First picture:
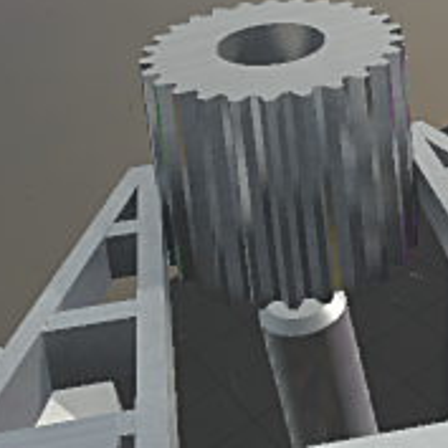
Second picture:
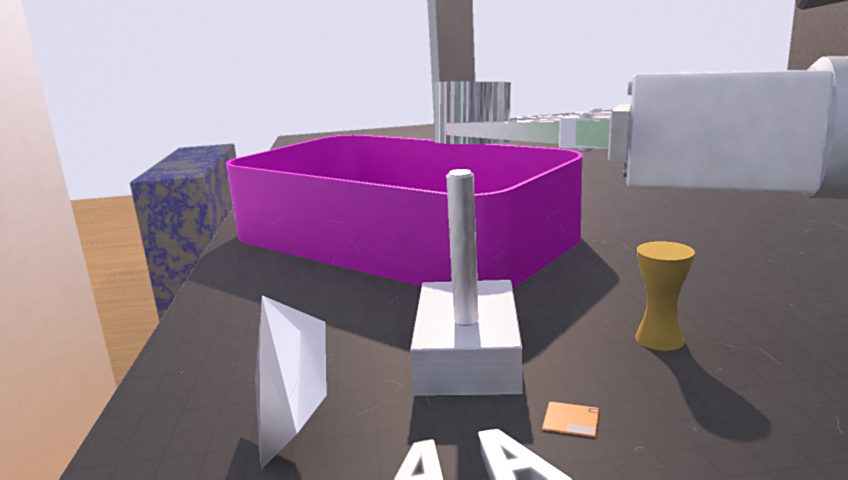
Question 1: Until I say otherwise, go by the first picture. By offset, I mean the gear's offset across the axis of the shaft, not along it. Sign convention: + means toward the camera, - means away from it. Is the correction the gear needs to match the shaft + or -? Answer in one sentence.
The correction is -.
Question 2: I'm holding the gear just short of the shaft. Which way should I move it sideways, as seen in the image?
Left.
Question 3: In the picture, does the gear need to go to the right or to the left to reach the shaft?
It needs to go to the left.
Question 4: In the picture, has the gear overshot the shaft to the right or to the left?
It has overshot to the right.
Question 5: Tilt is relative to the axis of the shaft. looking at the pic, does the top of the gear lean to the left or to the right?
right
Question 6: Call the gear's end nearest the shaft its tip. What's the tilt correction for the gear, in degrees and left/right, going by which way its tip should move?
7° right
